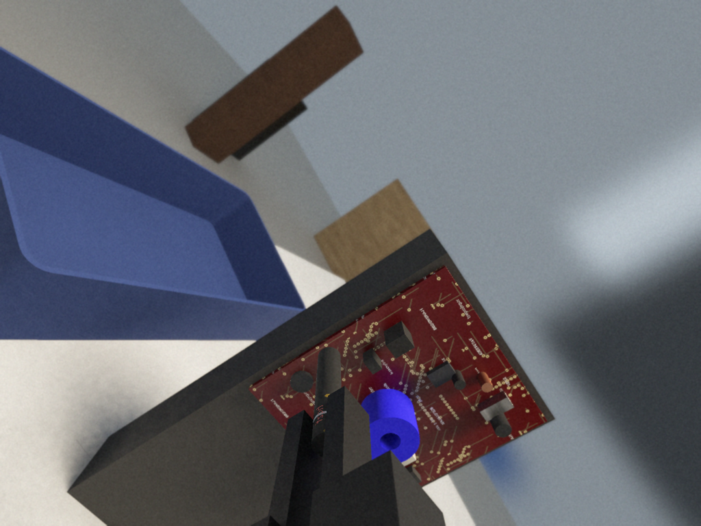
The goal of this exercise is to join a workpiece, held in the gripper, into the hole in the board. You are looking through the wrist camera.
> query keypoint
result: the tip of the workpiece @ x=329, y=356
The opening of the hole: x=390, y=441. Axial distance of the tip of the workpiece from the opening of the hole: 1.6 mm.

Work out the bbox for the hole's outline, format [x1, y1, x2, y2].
[379, 432, 400, 449]
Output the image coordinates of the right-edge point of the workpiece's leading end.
x=340, y=356
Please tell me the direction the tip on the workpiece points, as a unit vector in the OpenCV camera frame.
[-0.04, -0.31, 0.95]
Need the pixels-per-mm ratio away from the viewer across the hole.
2.5
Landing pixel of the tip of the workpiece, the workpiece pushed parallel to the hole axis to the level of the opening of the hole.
x=329, y=354
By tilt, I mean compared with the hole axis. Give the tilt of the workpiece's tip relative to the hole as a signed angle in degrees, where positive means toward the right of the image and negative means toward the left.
-2.1°
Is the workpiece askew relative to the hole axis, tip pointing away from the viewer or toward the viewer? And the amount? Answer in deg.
1.0 degrees away
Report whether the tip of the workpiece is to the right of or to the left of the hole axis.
Left
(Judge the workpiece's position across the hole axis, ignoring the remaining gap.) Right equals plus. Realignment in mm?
17.5 mm
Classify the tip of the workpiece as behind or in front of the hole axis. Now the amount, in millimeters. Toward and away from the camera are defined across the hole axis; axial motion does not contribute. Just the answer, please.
32.5 mm in front
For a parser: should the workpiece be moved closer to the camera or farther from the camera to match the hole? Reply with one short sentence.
It should be moved farther from the camera.
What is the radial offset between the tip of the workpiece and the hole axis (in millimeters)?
36.9
